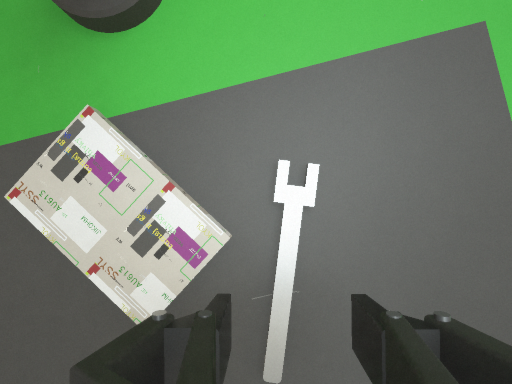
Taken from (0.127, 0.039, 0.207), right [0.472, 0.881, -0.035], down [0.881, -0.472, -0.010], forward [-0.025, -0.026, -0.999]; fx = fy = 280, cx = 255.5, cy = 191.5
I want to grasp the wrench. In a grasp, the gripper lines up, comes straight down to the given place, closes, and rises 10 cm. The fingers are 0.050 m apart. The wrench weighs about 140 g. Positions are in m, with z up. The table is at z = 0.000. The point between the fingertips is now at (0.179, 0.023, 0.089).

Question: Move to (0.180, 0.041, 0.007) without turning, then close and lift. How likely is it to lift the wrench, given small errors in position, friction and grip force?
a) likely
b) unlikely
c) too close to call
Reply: c
